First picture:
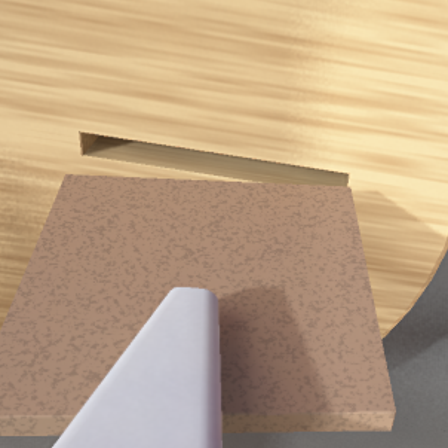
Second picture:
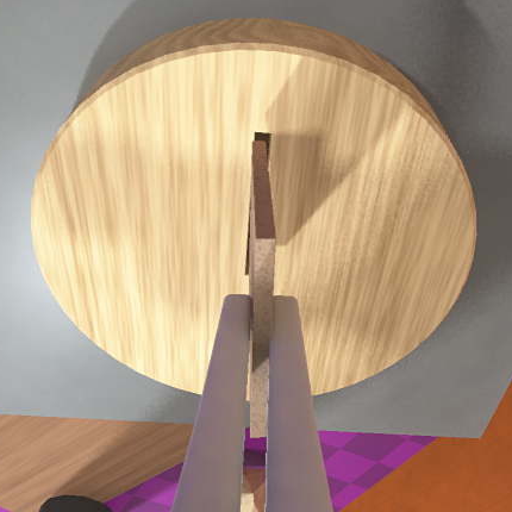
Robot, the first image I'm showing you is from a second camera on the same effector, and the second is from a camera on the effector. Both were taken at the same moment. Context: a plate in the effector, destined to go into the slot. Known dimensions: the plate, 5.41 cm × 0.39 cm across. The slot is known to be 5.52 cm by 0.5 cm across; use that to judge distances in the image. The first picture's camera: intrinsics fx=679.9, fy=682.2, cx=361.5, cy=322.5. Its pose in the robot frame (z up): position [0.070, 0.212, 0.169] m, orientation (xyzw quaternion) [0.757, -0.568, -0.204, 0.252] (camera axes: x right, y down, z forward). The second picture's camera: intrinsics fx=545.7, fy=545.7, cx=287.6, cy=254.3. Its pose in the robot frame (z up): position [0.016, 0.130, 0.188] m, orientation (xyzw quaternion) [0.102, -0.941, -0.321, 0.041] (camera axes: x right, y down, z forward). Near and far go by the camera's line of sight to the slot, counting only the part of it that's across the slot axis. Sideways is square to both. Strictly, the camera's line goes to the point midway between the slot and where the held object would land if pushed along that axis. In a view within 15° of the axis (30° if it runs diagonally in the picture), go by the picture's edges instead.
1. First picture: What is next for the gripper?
Tilt the plate's rear end 9° left, pivoting on its leading end. Turn it 2° clockwise, as seen from its rear end. Move the plate 1.2 mm left. Then guide it straight in.
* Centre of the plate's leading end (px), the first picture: (213, 189)
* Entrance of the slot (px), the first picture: (216, 165)
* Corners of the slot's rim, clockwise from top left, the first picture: (80, 132), (349, 174), (346, 196), (82, 155)
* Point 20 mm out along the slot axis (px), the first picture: (195, 211)
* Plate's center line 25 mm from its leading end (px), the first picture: (206, 265)
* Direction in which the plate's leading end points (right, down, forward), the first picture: [-0.12, -0.66, 0.74]
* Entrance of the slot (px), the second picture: (257, 210)
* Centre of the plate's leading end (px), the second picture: (256, 225)
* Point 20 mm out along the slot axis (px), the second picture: (254, 247)
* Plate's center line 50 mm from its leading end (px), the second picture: (260, 322)
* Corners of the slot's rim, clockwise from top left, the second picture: (254, 132), (271, 133), (259, 275), (245, 274)
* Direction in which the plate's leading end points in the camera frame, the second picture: [-0.07, -0.49, 0.87]
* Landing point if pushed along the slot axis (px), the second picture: (257, 207)
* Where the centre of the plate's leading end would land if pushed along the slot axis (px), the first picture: (222, 166)
